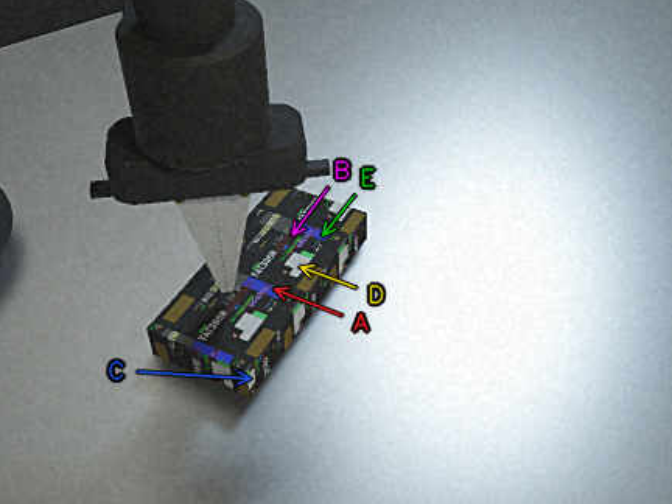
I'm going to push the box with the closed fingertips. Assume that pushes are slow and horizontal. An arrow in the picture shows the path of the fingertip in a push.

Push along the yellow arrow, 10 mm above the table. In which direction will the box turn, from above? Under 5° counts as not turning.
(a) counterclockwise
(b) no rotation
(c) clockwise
a
